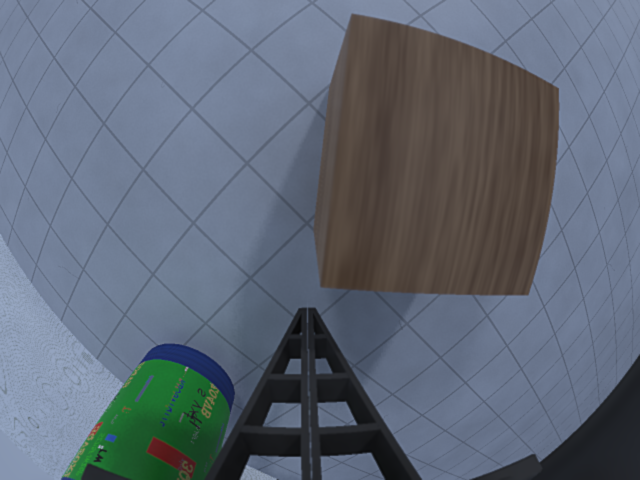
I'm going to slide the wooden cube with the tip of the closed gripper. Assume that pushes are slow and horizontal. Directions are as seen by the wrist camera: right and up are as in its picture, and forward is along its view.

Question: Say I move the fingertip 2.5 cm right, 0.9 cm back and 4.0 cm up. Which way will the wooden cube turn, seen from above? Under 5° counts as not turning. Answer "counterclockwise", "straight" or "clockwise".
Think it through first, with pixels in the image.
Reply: The push goes from [307, 316] to [373, 213].
In the image, it goes mostly up.
The center of mass is at [419, 167]. Projected to the push's height, it's at [403, 166].
The push's line passes through the center of mass.
Pushing up, through the center of mass, slides it with almost no turn.
Answer: straight

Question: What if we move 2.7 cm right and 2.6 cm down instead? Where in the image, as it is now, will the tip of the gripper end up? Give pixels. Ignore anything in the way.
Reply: [371, 373]

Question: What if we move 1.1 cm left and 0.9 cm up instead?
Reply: [279, 295]

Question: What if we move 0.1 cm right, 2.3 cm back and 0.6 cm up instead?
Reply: [307, 315]
